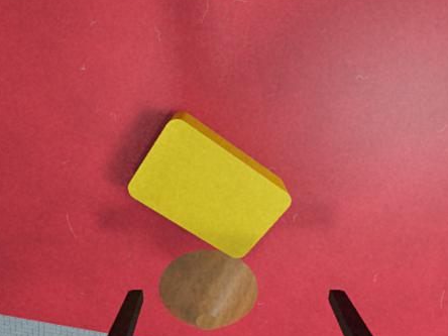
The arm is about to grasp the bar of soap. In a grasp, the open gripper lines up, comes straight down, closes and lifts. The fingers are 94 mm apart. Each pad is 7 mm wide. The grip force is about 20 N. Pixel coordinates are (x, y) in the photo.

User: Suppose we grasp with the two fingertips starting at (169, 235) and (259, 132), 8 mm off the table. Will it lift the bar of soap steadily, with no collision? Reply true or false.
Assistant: true
